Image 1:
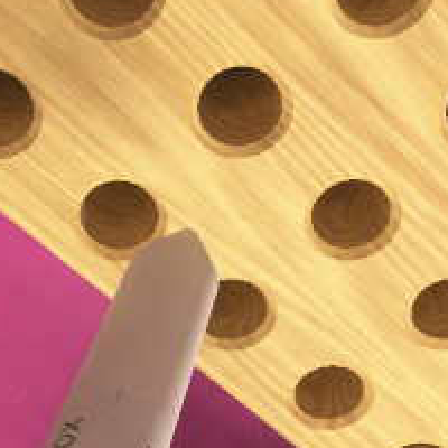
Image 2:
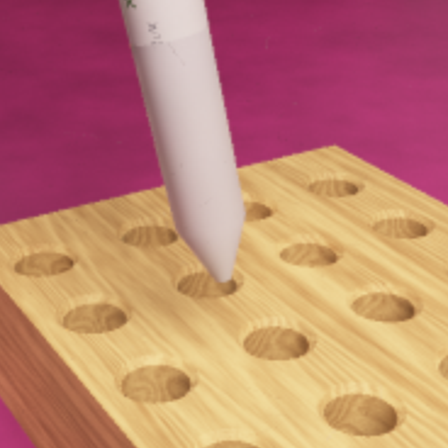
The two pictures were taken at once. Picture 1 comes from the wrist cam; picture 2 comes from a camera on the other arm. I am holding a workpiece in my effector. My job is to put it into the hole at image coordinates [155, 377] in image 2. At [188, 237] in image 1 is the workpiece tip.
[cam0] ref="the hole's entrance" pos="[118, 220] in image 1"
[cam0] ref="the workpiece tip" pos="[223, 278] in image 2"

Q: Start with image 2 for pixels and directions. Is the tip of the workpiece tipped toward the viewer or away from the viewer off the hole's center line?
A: Toward
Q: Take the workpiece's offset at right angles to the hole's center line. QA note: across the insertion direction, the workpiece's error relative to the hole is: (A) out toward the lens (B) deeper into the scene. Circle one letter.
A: B
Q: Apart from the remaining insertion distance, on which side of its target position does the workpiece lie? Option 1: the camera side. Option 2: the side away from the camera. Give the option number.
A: 2
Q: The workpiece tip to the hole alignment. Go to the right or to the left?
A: Left
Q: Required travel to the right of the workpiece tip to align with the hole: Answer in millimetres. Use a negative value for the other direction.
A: -14.8
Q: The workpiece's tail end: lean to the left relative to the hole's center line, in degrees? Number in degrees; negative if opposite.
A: 11.7
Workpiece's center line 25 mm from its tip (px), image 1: [156, 321]
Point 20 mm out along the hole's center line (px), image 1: [114, 276]
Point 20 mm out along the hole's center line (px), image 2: [152, 298]
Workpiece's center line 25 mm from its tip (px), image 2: [197, 163]
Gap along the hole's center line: 21.6 mm
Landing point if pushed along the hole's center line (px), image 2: [222, 363]
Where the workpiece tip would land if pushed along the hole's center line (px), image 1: [185, 178]
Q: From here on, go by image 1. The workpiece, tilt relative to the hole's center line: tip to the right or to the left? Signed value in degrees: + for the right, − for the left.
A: 12.4
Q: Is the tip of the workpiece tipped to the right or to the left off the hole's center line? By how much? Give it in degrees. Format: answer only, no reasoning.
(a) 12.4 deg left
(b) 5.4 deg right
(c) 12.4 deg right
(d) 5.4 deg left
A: c
